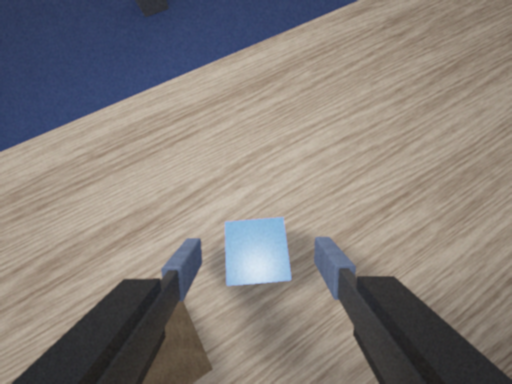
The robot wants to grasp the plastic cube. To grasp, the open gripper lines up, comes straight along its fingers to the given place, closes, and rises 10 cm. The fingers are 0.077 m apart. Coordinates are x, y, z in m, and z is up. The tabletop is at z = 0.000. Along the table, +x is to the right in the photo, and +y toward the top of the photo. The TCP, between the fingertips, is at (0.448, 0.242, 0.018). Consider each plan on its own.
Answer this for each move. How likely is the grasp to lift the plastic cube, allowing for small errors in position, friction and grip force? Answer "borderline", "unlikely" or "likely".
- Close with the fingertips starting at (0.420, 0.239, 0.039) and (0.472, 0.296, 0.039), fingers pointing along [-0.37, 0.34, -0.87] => unlikely
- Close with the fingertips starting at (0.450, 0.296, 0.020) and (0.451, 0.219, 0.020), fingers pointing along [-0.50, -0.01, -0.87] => likely
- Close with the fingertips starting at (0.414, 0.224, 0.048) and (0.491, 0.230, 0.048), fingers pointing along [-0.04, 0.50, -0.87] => unlikely
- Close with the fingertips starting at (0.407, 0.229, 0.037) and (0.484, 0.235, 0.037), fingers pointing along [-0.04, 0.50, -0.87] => likely
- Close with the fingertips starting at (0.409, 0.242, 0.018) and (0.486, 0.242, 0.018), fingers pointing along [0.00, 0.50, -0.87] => likely
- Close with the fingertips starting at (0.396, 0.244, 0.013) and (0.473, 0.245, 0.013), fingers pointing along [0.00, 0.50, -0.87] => likely
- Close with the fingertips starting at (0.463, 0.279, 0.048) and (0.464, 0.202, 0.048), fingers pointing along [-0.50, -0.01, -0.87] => unlikely
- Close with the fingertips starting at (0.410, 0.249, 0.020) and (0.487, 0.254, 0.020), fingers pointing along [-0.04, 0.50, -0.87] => likely
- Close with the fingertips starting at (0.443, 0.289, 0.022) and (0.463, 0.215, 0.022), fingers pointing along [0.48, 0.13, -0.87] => likely
